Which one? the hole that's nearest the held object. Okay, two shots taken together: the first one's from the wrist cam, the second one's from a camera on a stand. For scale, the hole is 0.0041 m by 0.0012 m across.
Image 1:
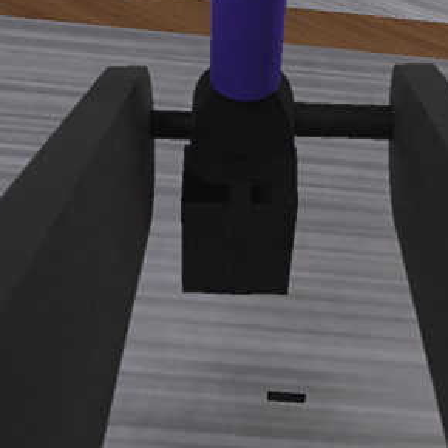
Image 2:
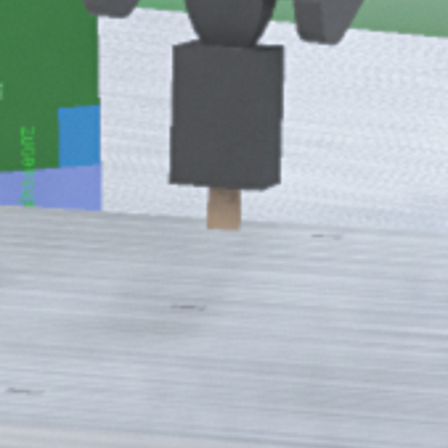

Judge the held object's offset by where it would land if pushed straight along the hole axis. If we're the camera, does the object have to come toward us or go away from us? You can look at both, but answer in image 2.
away from us
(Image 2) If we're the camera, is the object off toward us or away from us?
toward us
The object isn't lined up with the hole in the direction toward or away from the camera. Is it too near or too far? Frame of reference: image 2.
Too near
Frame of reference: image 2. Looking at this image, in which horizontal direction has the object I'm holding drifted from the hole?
To the right.
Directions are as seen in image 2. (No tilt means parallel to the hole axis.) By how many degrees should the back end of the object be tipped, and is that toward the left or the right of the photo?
3°, toward the left.
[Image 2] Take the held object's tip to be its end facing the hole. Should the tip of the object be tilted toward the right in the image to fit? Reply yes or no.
yes
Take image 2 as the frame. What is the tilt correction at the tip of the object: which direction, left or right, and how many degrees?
Right, 3°
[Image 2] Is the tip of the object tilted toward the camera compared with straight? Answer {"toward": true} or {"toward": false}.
{"toward": true}
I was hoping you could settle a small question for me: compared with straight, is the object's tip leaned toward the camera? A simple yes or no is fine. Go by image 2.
Yes
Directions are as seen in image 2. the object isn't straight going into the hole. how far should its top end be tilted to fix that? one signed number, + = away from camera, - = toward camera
-2°
